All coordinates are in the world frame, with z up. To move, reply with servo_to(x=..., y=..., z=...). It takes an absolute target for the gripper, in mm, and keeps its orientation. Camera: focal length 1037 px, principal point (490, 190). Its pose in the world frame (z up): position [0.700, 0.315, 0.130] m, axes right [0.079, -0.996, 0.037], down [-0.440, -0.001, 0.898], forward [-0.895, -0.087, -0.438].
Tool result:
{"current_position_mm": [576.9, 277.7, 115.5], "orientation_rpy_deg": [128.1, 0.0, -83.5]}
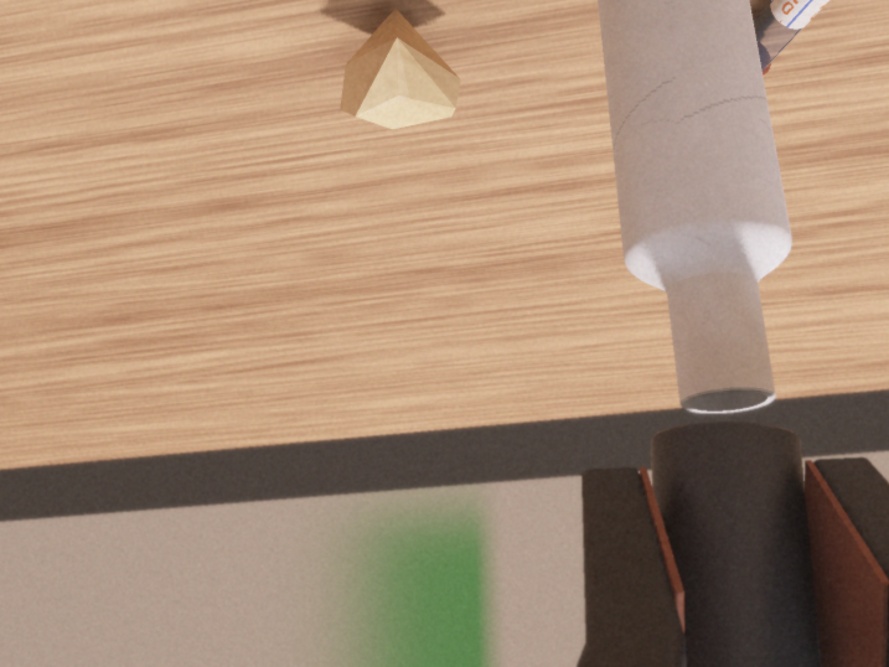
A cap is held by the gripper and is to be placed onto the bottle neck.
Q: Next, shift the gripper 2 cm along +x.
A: servo_to(x=596.9, y=277.7, z=115.5)
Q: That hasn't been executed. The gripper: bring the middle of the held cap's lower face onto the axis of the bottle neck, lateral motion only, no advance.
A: servo_to(x=573.9, y=275.7, z=115.5)
